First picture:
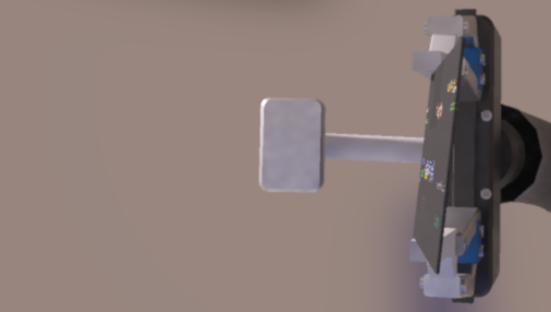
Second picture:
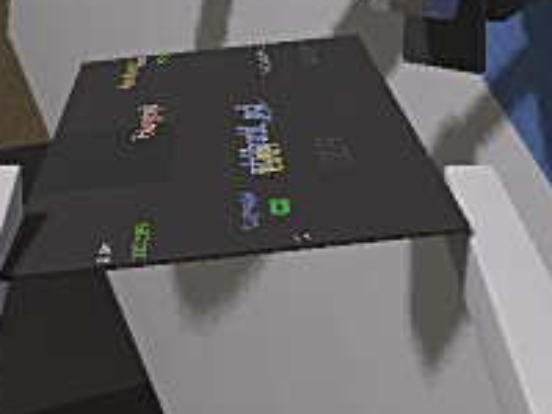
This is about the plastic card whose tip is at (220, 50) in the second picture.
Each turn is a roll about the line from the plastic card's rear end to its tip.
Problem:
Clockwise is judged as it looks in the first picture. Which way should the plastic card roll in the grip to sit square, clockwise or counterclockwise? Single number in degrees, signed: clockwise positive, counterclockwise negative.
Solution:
-6
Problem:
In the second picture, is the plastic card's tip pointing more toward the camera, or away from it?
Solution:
Away
